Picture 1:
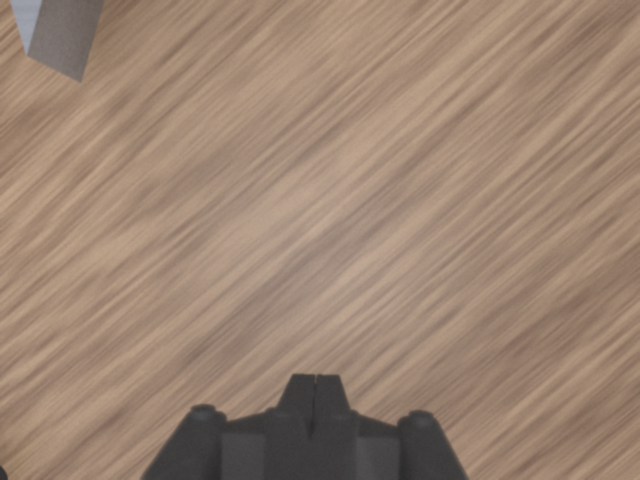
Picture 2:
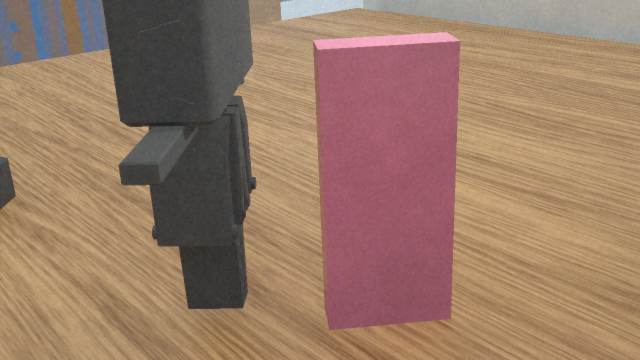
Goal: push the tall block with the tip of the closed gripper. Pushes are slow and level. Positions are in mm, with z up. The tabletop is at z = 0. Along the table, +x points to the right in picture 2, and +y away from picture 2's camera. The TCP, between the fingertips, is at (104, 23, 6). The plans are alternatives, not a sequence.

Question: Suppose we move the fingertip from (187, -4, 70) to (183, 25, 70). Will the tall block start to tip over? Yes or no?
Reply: Yes

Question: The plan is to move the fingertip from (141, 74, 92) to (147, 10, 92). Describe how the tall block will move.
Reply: It starts to tip over.

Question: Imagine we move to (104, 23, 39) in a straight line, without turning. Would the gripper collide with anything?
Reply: No.

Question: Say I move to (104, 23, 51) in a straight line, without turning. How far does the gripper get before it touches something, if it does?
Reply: All the way
